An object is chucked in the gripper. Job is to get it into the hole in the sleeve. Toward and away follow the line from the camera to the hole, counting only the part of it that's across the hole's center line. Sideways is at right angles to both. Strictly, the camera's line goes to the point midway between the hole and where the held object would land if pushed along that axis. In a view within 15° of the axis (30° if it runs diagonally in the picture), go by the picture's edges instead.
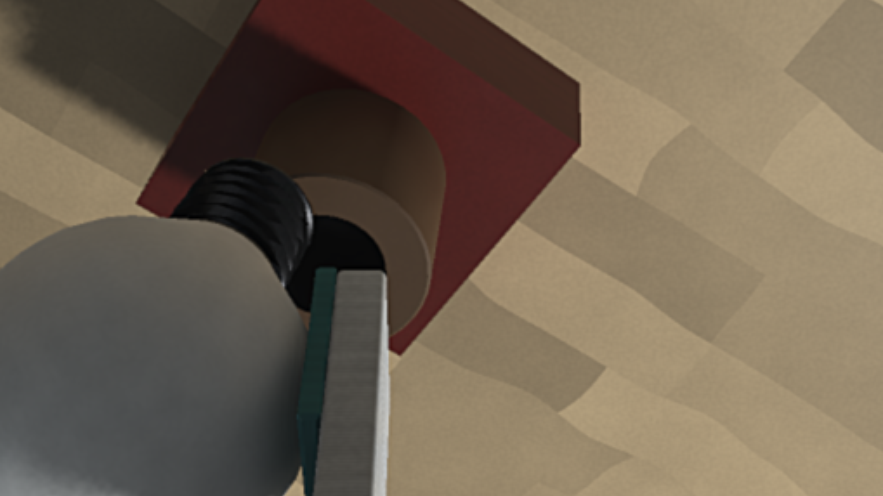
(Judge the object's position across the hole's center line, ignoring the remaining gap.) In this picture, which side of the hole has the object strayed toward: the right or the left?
It has strayed toward the left.

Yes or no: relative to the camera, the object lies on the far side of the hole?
No

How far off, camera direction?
9.4 mm too close to the camera.

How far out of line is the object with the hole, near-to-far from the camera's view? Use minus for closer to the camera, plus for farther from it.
-9.4 mm

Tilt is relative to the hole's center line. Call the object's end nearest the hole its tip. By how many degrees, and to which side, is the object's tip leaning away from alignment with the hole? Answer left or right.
6 degrees, right

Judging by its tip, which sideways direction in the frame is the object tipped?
Right

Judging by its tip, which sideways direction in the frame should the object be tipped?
Left
